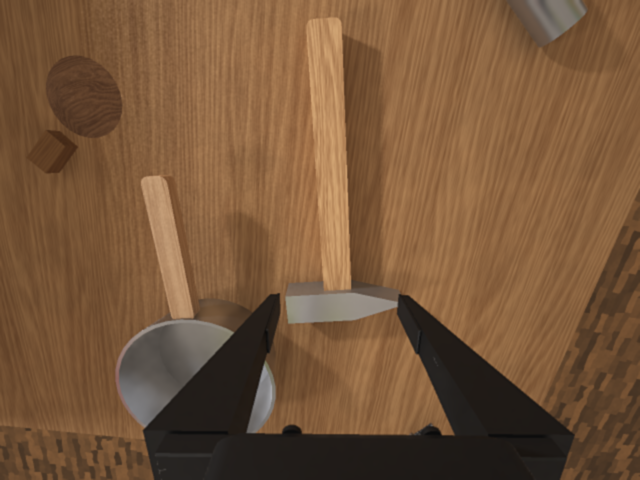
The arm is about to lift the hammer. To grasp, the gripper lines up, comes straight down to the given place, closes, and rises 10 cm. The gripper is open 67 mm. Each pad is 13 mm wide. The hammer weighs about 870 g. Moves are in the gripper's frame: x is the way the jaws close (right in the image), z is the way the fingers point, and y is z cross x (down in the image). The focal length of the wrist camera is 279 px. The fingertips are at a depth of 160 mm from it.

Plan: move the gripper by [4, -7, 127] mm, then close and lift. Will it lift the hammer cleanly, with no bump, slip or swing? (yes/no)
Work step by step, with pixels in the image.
Open fingertips: [301, 232] and [369, 233]
Their height above the table: 21 mm
Way in: clear.
The fingers overlap it by 3 mm from their tips.
Width at the pads: 29 mm
Once gripped, the pads press on it head-on.
Weight: about 870 g
Center of mass: [333, 287], 62 mm horizontally from the middle of where it's gripped
That's more twist than the pads can resist.
Answer: no
